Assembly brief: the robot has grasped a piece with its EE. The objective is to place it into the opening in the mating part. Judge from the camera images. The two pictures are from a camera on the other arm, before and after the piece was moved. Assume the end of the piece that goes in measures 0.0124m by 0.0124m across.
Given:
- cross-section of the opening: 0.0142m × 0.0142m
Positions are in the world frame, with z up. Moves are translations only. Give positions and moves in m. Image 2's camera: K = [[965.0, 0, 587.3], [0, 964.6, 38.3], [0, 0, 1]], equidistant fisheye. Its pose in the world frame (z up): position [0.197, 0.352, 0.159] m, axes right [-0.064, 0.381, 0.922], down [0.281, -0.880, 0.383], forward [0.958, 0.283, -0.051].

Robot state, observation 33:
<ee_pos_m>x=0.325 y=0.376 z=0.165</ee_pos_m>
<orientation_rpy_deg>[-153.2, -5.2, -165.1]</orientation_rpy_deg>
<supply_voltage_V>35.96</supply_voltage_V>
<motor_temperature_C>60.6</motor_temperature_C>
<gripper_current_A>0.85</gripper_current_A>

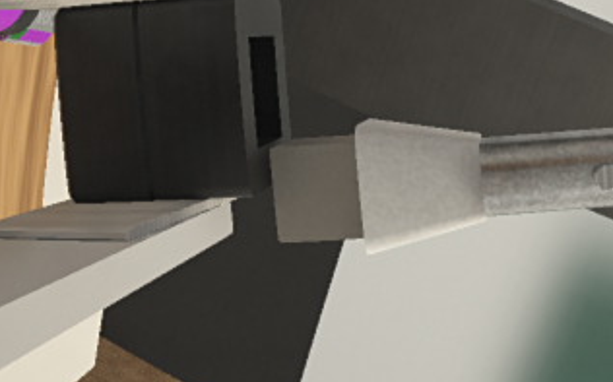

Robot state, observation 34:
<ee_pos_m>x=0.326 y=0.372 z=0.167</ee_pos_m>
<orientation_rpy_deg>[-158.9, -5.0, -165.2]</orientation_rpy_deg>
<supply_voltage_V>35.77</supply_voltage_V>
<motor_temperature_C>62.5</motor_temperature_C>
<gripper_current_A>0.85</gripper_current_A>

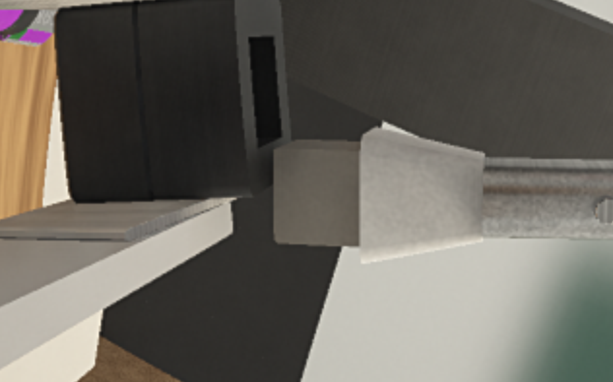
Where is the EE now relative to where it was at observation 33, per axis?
x=0.001 y=-0.004 z=0.002
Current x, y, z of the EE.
x=0.326 y=0.372 z=0.167
